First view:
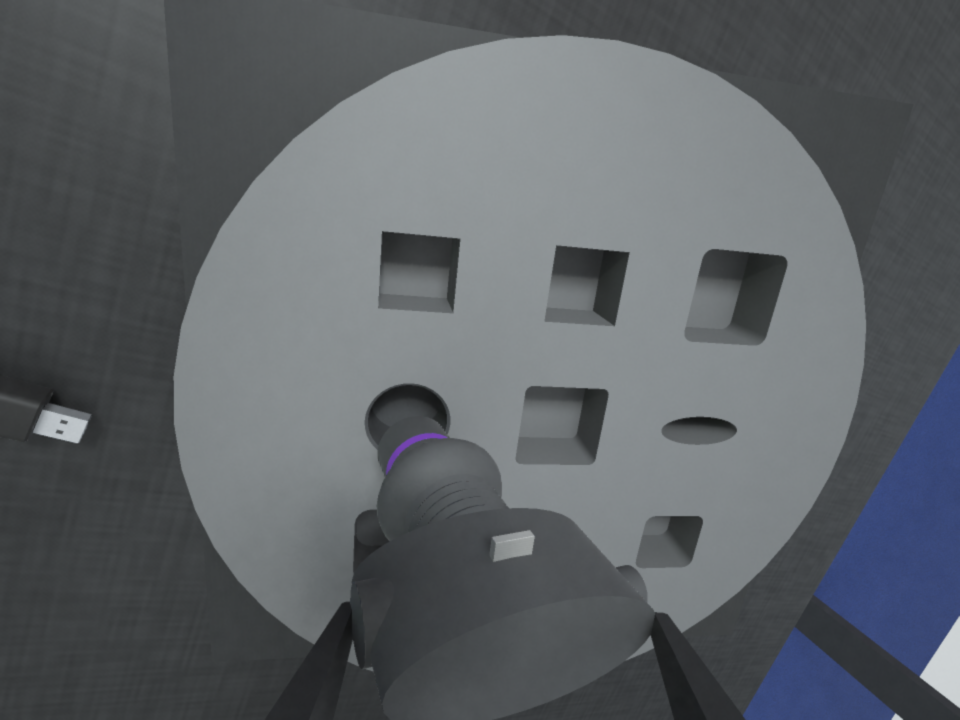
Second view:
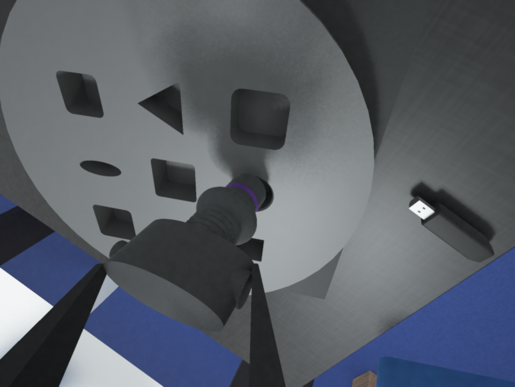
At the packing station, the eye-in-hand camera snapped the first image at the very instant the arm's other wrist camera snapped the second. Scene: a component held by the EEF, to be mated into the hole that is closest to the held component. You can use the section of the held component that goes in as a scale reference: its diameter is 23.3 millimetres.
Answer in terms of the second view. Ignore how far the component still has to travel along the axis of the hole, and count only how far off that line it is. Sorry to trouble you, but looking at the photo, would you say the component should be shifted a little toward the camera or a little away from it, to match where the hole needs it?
away
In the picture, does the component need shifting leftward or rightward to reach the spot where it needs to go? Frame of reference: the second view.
It needs shifting rightward.
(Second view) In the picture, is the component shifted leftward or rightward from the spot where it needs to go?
It's shifted leftward.
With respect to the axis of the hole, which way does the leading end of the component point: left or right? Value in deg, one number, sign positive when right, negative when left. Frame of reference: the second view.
+13
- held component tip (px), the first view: (412, 447)
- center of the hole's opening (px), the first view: (408, 422)
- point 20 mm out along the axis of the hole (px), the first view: (410, 453)
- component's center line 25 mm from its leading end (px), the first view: (436, 488)
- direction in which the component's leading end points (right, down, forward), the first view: [-0.38, -0.33, 0.86]
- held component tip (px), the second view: (249, 189)
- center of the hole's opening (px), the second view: (252, 194)
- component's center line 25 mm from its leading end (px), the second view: (230, 211)
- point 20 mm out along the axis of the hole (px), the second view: (245, 213)
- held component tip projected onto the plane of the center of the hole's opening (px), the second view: (250, 185)
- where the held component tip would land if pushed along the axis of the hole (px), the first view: (411, 440)
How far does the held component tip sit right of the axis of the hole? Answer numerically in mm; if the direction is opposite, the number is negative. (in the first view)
+0.7
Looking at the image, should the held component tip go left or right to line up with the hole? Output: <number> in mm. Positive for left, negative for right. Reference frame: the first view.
+0.7
